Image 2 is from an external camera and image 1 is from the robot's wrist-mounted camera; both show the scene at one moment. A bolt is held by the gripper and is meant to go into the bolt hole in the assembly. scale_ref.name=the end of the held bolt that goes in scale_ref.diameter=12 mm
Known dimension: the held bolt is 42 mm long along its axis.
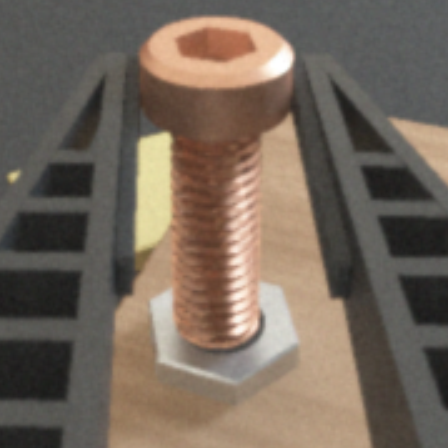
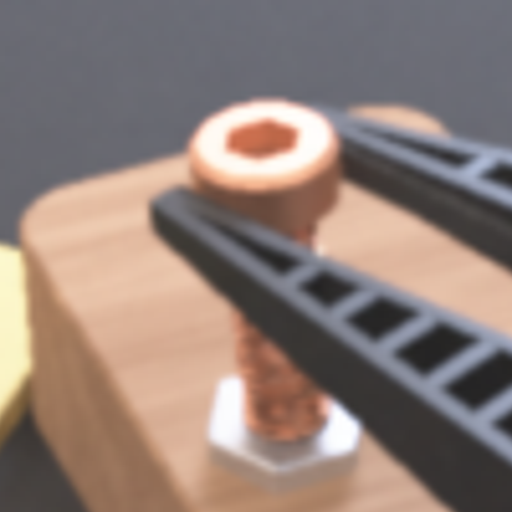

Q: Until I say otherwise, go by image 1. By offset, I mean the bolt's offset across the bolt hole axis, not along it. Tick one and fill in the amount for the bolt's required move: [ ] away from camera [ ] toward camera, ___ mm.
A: Away from camera, 0.8 mm

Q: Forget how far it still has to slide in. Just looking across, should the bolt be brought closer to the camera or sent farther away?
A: farther away

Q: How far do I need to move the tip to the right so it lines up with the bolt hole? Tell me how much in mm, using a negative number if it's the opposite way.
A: 0.8

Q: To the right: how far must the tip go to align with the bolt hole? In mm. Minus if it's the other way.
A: 0.8

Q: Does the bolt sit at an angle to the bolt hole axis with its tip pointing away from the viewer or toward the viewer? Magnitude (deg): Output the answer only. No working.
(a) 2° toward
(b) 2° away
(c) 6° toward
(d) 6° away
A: c

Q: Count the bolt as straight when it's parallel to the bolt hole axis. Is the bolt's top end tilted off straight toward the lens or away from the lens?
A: Away from the lens, 6 degrees.

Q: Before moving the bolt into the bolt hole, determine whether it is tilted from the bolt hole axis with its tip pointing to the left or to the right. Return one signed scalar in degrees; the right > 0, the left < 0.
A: -1
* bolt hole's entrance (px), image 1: (221,320)
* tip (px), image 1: (215,321)
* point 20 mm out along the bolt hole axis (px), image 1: (218,207)
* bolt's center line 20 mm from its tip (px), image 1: (215,198)
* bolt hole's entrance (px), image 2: (286,413)
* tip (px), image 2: (286,415)
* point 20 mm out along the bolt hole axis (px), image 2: (283,294)
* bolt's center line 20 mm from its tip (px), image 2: (275,288)
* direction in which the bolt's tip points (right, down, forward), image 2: [0.04, 0.77, 0.64]
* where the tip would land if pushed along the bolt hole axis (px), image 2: (286,419)
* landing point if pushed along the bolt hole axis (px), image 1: (215,325)
